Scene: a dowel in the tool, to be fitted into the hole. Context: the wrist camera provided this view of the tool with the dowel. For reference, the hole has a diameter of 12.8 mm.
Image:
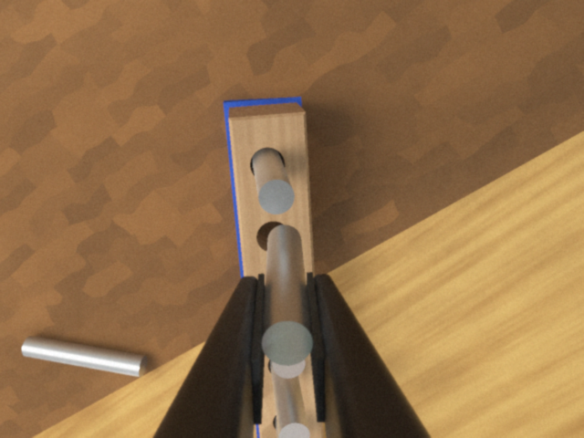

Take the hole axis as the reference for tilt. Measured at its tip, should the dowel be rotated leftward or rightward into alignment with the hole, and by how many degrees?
Leftward, 4°

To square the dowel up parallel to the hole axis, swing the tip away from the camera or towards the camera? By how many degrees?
Towards, 1°

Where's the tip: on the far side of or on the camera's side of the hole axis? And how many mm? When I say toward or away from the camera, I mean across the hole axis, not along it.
Camera's side, 11.3 mm

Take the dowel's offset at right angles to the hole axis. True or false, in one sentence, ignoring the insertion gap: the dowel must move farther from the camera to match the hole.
True, it must move farther from the camera.

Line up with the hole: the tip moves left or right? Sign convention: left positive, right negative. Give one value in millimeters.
3.5

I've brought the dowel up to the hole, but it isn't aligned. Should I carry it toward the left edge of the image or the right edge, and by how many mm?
The left edge, 3.5 mm
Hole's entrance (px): (273, 237)
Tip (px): (284, 240)
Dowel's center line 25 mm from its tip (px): (285, 272)
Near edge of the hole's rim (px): (269, 221)
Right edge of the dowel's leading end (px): (301, 237)
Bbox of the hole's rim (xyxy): [256, 221, 289, 252]
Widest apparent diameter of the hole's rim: 34 px
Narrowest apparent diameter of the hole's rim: 31 px
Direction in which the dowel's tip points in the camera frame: [-0.02, -0.31, 0.95]
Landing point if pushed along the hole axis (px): (276, 207)
